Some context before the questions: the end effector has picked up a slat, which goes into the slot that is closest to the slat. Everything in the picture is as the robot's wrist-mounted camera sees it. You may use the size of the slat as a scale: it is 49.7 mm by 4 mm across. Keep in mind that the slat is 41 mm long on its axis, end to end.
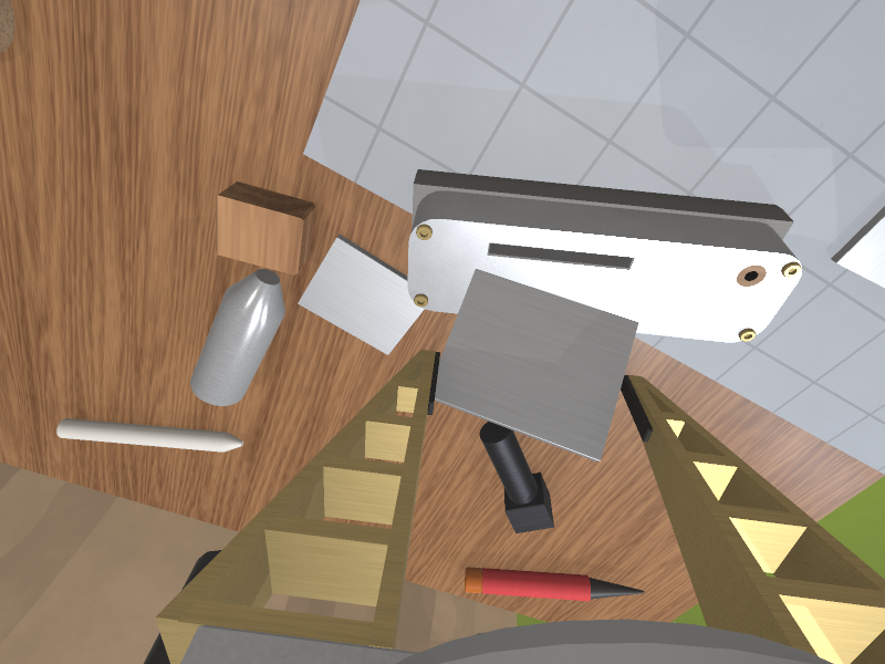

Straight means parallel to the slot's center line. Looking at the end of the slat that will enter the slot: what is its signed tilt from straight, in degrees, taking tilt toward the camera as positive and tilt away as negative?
25°
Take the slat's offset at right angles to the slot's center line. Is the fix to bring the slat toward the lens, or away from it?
Away from the lens, 7.2 mm.
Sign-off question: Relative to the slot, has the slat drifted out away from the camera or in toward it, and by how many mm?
In toward the camera, 7.2 mm
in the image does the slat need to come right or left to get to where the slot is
right
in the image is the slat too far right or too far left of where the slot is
too far left
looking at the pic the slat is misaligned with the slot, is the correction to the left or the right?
to the right
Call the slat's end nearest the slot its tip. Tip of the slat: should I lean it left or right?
Left.
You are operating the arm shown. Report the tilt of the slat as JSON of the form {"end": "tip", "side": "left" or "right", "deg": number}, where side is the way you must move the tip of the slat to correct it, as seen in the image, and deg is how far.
{"end": "tip", "side": "left", "deg": 24}
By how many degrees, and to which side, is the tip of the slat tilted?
24° to the right
